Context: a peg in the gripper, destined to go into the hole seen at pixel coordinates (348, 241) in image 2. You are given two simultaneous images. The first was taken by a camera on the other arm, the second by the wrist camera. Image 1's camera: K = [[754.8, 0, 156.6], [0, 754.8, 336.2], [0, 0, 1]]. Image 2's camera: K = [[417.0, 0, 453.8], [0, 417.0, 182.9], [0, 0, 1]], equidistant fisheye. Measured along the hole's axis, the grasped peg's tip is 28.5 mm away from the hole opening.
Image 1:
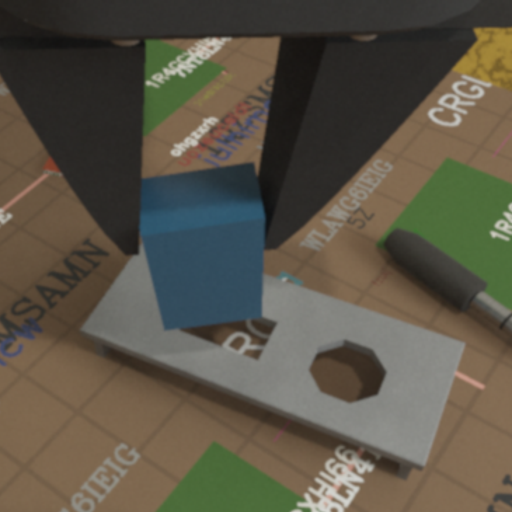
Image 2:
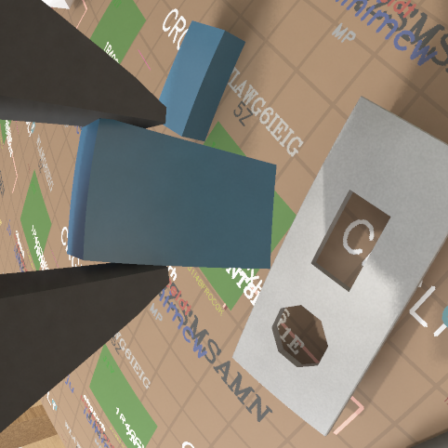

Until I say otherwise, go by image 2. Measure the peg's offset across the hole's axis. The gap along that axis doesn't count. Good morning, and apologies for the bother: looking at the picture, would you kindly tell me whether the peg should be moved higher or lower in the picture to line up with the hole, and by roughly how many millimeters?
Lower, by 8 mm
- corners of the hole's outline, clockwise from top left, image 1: [197, 293], [277, 322], [257, 360], [175, 328]
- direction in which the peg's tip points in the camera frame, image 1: [0.11, 0.41, 0.91]

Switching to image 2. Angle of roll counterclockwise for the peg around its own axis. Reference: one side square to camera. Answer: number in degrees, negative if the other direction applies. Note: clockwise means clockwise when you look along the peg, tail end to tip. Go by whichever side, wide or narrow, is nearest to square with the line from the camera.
5

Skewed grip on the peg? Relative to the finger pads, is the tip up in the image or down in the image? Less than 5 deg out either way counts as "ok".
down
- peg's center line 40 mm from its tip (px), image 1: [200, 215]
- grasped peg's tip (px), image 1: [209, 300]

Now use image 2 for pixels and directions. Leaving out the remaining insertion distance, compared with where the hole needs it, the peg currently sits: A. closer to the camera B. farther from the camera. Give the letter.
B

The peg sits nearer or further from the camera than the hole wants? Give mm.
Further, 12 mm.
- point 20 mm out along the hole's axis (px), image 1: [229, 282]
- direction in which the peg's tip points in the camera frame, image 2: [0.41, 0.16, 0.90]
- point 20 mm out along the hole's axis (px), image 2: [314, 245]

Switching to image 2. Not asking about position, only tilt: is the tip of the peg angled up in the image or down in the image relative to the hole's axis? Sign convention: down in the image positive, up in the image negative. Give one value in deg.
6

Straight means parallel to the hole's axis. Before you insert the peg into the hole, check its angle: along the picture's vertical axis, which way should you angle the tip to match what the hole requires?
Up

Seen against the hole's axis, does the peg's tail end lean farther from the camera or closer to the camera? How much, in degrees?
farther, 12 deg

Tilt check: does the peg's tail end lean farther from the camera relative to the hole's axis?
yes
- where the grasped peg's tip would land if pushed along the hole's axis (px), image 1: [207, 362]
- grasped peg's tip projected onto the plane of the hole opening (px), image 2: [311, 216]
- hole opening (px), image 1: [226, 325]
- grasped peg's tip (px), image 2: [254, 216]

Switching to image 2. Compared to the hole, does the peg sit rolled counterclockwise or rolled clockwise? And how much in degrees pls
counterclockwise, 32 deg

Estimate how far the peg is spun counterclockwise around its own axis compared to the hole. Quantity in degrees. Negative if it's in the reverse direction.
32

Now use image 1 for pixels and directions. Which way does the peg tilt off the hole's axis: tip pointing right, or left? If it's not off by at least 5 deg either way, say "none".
none

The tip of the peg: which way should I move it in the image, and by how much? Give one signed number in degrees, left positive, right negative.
4°
